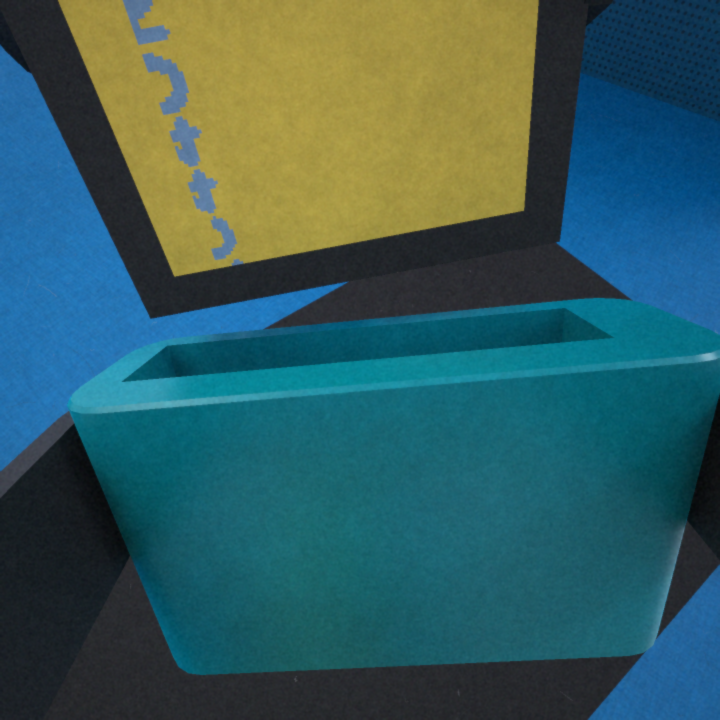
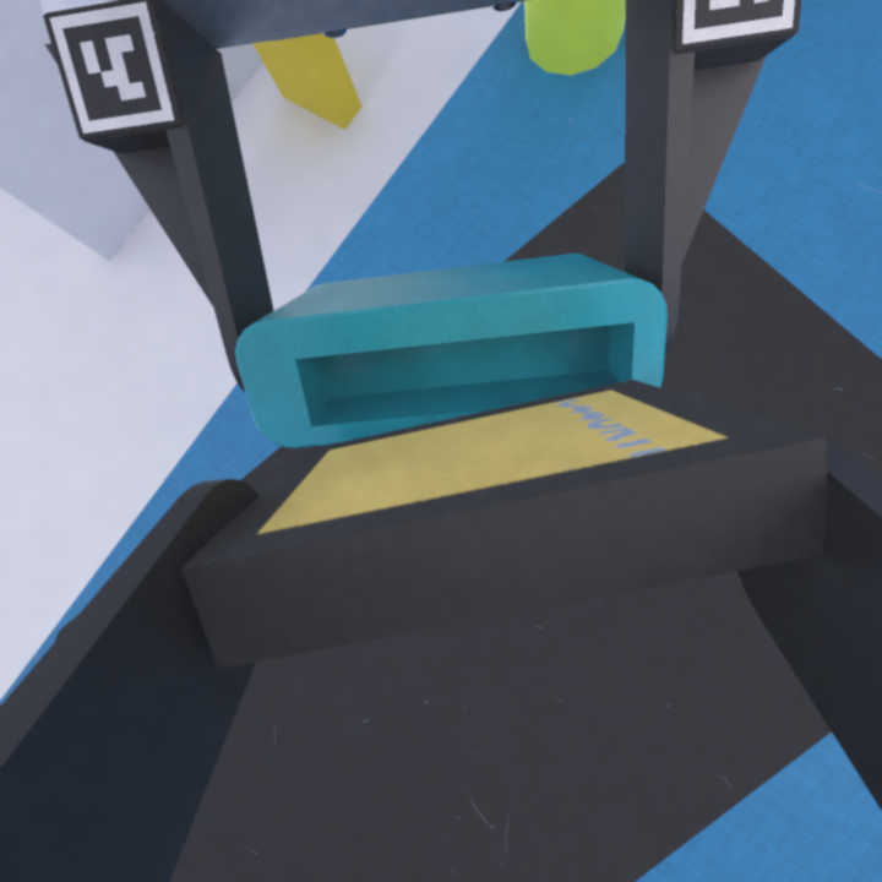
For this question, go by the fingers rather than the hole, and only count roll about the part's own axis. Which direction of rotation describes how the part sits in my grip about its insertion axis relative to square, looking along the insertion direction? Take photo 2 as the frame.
Counterclockwise
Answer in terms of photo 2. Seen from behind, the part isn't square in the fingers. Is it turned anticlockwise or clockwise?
anticlockwise
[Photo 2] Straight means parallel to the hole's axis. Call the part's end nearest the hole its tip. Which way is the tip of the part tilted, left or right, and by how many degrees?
Left, 2.3 degrees
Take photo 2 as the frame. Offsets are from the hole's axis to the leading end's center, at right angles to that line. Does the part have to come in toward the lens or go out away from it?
in
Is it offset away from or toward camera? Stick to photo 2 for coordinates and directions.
Away
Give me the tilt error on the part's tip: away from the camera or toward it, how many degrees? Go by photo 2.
Away from the camera, 11.6°
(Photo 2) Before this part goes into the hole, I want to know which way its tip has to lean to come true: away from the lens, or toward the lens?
Toward the lens
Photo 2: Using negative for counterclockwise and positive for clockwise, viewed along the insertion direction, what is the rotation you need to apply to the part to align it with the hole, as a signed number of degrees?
+5.9°
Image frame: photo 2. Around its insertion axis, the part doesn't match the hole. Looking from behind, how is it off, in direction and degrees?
Counter-clockwise by 5.9°
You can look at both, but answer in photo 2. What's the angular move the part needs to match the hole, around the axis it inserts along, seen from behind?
5.9 degrees clockwise
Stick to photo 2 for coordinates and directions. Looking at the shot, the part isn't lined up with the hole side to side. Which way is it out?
Right
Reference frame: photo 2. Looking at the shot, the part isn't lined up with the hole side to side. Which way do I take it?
Left
